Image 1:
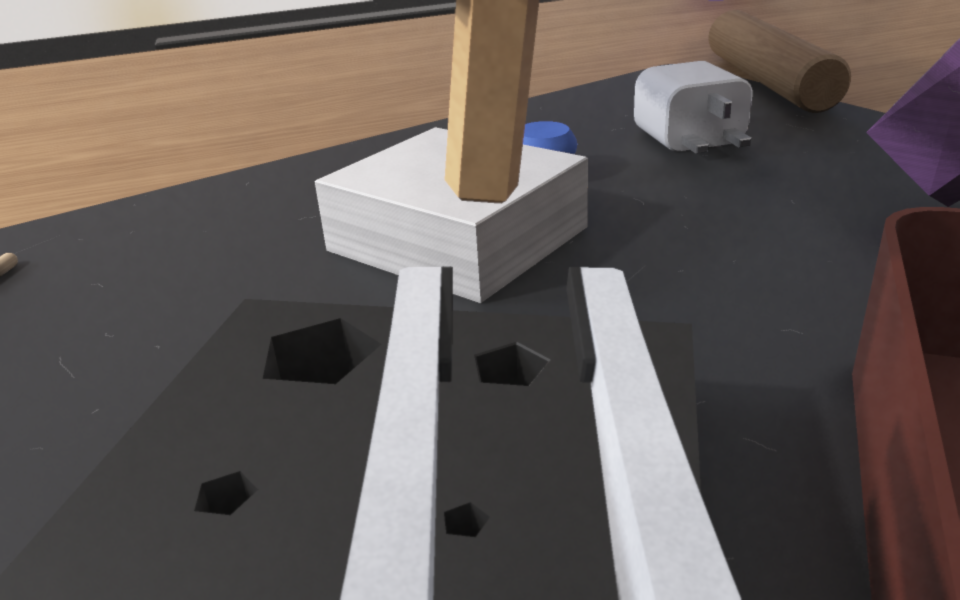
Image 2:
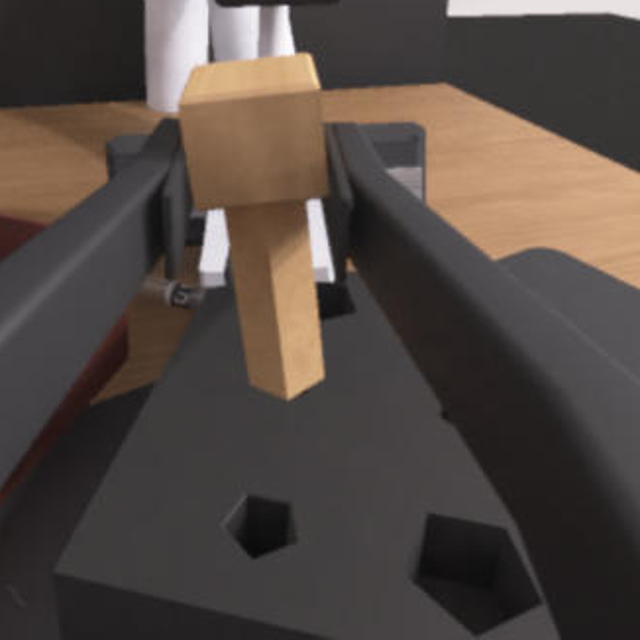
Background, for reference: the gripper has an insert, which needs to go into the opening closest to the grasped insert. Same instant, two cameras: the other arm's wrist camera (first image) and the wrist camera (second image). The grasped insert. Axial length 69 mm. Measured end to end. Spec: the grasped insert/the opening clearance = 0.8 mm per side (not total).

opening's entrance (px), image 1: x=509, y=364
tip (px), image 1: x=481, y=192
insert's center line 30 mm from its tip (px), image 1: x=494, y=50
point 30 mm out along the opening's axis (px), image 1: x=504, y=254
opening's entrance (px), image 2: x=261, y=523
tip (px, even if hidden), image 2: x=287, y=376
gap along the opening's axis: 45.2 mm
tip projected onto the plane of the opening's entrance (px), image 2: x=279, y=526
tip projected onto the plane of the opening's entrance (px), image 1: x=491, y=363

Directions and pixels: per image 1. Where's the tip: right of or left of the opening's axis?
left

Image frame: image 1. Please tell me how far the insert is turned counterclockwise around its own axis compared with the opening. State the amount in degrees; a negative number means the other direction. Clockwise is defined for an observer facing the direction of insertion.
12

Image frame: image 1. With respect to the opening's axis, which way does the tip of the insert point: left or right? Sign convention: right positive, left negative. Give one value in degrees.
-8

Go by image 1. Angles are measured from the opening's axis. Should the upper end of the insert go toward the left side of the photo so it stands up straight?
Yes

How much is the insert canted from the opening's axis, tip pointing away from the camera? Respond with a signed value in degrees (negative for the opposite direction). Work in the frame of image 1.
-1
